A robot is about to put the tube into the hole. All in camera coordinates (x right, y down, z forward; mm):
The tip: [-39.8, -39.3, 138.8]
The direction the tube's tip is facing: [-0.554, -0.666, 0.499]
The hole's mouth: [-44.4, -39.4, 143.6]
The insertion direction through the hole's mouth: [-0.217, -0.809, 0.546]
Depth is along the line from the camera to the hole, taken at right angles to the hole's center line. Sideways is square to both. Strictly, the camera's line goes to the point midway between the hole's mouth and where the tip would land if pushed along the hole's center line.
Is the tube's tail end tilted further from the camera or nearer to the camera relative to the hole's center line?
nearer
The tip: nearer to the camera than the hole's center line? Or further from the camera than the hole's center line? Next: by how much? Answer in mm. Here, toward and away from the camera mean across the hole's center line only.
nearer, 4.5 mm
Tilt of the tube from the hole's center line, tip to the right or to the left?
left
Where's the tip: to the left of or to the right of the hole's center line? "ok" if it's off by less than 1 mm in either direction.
right
